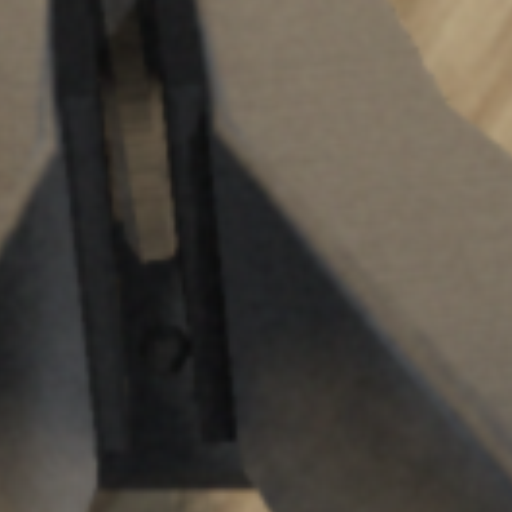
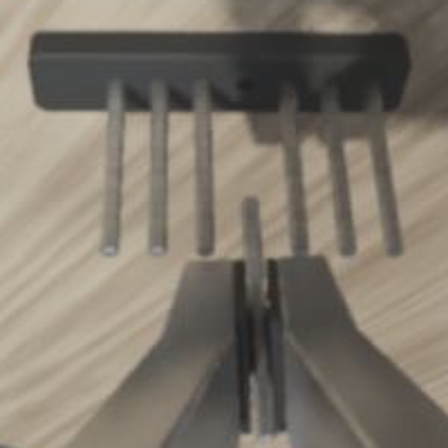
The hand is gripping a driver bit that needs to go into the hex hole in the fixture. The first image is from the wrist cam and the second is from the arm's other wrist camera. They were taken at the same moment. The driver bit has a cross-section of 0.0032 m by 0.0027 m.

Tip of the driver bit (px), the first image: [154, 238]
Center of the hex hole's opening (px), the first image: [164, 349]
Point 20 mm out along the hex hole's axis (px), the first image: [155, 262]
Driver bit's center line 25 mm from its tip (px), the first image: [122, 17]
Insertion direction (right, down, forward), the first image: [0.06, 0.44, 0.89]
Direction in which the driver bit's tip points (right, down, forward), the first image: [0.09, 0.58, 0.81]
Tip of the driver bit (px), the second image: [249, 199]
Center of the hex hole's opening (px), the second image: [244, 85]
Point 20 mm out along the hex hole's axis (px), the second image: [249, 175]
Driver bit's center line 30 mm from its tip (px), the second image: [262, 379]
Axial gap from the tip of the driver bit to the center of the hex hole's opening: 0.0248 m
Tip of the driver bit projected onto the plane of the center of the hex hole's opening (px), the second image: [243, 85]
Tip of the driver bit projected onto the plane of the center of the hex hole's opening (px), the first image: [166, 349]
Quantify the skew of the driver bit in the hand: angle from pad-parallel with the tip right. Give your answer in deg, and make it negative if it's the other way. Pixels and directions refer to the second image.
-1
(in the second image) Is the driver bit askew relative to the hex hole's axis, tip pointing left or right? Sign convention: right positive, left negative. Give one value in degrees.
-1
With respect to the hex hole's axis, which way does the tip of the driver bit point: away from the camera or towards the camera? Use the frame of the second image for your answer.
Towards
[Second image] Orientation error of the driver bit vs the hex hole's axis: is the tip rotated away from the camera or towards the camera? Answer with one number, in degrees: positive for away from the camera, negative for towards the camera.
-9
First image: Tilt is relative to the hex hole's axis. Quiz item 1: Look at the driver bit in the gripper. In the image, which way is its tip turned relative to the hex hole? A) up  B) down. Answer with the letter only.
B
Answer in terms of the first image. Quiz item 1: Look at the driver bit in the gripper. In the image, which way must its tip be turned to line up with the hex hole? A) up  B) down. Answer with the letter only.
A
